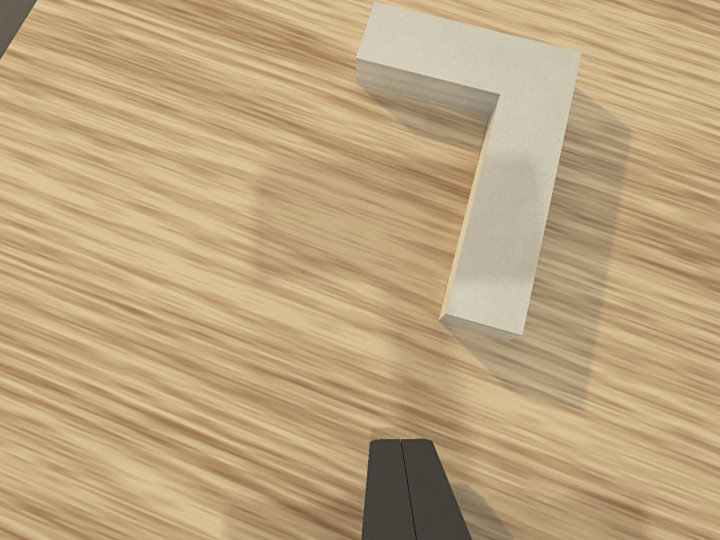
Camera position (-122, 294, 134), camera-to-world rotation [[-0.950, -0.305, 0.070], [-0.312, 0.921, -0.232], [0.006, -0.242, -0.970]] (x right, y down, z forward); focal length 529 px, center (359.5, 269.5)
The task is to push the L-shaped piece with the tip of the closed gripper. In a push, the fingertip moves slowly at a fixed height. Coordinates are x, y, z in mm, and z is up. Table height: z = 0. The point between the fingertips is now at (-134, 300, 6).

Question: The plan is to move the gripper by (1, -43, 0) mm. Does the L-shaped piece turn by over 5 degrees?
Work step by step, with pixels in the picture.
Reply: The push goes from (400, 446) to (447, 274).
In the picture, it goes mostly up.
The center of mass is at (484, 141).
The push's line passes through the center of mass.
Pushing up, through the center of mass, slides it with almost no turn.
Answer: No.

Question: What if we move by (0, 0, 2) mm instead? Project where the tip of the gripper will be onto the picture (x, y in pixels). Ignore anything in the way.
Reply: (401, 446)

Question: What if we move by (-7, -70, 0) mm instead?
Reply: (506, 185)

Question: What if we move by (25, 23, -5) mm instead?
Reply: (266, 506)
